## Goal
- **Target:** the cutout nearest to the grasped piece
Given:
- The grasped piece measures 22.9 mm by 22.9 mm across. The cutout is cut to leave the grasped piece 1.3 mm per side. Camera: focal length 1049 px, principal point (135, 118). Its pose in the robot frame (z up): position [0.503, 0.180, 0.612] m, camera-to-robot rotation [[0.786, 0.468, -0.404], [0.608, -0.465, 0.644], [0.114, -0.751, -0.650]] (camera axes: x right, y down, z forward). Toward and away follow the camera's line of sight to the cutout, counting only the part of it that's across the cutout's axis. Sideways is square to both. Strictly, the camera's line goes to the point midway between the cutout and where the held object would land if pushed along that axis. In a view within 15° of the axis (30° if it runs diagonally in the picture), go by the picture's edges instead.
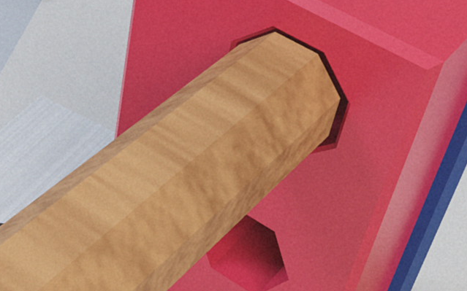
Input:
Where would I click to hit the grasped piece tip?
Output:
(283, 89)

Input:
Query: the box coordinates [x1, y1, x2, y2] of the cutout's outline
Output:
[226, 32, 344, 152]

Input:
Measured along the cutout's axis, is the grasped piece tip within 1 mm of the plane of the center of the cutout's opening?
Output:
yes

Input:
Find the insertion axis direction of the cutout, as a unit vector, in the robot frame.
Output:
[0.00, 1.00, 0.00]

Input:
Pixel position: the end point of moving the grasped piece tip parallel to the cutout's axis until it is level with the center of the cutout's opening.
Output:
(284, 89)

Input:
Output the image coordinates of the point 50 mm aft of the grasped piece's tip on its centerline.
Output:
(126, 224)

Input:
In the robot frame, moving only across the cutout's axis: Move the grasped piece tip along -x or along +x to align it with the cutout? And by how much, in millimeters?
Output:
+x, 0.1 mm

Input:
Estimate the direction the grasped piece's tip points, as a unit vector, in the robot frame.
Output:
[0.00, 1.00, -0.01]

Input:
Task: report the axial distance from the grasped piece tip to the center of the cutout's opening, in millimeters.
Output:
0.2 mm

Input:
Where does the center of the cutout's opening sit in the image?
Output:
(283, 94)

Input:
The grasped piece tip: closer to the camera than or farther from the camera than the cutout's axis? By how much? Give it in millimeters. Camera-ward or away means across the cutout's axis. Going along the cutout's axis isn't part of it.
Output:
closer, 1.0 mm

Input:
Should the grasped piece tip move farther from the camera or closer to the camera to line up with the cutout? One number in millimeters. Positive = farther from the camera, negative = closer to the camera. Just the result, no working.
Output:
1.0

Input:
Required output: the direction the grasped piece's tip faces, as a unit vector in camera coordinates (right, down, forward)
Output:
[0.61, -0.46, 0.65]

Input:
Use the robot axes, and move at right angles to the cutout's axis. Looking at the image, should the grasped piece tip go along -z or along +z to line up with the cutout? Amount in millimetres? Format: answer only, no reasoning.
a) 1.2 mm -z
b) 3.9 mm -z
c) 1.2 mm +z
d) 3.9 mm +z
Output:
a

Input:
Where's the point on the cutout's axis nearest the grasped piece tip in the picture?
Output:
(282, 94)
